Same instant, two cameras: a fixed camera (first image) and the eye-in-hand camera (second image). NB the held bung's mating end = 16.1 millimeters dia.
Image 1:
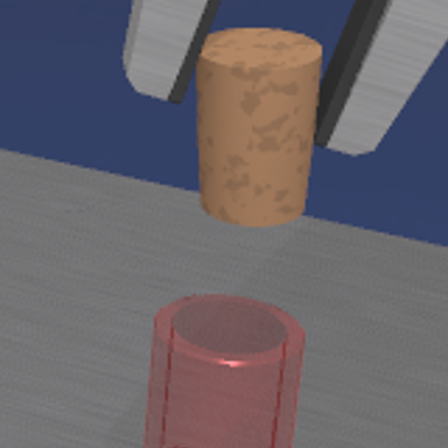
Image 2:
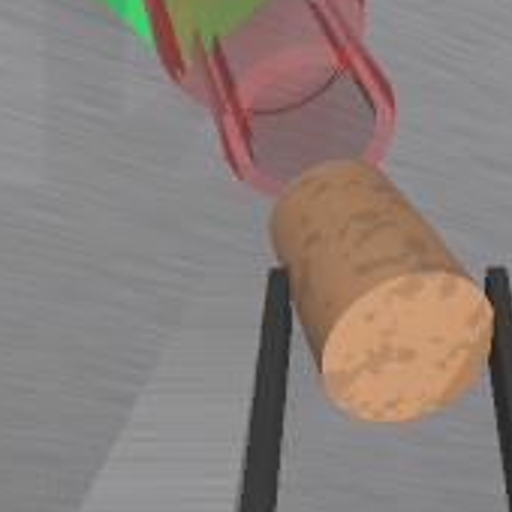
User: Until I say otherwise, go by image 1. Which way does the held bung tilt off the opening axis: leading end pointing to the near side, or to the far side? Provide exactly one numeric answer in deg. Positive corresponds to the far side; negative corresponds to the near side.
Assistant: 2
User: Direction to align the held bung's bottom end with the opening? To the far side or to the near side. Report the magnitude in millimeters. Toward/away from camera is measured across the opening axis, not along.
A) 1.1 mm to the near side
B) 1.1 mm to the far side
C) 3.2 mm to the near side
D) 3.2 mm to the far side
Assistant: A
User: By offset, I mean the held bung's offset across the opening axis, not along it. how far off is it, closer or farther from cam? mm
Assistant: farther, 1.1 mm
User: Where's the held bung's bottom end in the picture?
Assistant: [252, 204]
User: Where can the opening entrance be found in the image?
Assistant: [229, 326]
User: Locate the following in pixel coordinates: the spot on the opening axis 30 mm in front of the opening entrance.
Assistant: [249, 132]
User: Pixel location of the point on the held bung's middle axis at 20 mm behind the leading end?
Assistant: [258, 71]
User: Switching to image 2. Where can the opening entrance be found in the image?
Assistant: [310, 126]
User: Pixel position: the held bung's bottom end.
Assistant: [334, 218]
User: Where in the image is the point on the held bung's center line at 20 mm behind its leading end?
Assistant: [397, 327]
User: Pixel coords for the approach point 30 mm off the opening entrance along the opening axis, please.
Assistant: [376, 269]
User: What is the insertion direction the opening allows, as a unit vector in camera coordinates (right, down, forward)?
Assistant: [-0.27, -0.52, 0.81]
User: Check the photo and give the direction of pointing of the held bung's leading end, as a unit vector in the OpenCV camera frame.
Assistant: [-0.32, -0.49, 0.81]
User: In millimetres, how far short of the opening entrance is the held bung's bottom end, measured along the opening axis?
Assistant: 18.9 mm
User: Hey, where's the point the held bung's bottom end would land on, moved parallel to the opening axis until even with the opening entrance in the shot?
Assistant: [297, 134]
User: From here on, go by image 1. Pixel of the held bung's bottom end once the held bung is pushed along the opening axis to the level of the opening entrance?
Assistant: [239, 324]
